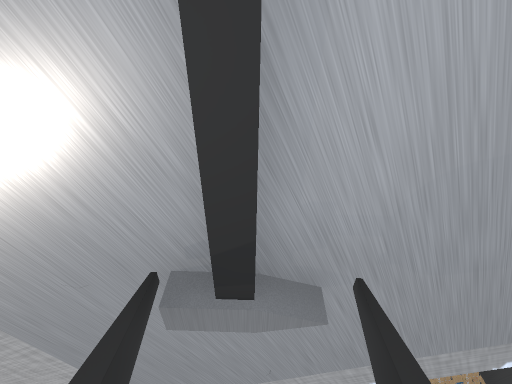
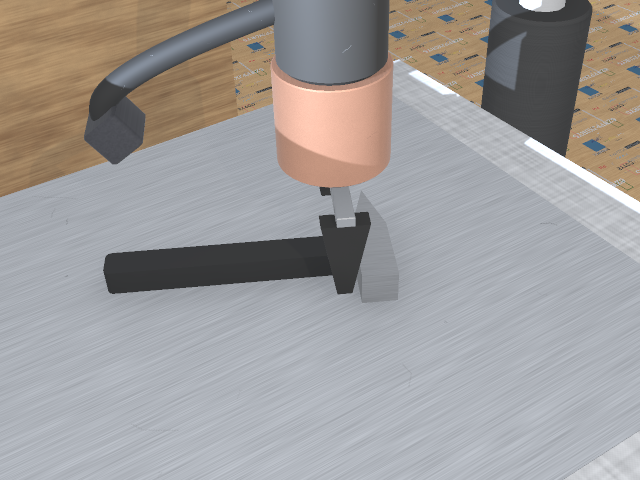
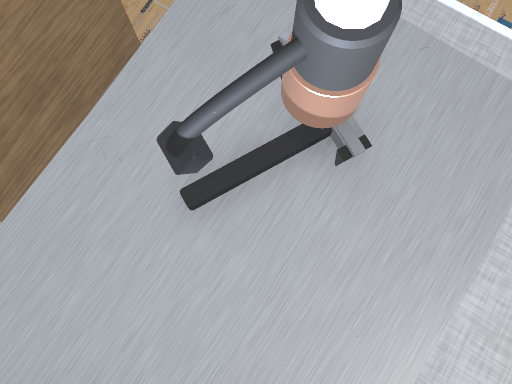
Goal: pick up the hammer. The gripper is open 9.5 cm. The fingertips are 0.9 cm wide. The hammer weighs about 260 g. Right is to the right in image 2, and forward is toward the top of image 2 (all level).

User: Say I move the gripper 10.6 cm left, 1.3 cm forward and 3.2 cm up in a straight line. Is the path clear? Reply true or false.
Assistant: true
